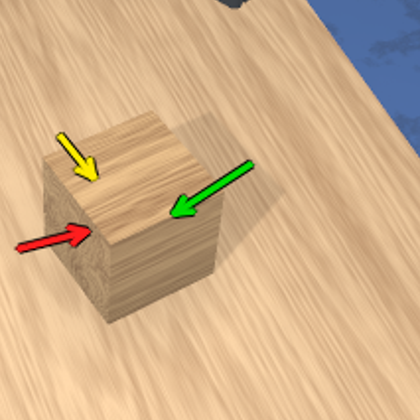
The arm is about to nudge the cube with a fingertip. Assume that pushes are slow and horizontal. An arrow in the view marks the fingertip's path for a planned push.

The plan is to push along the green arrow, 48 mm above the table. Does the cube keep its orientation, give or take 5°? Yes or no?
No

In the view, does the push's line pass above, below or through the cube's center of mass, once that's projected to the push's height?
Below it

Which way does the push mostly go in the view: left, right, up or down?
left

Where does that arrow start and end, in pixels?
From (250, 164) to (175, 213)
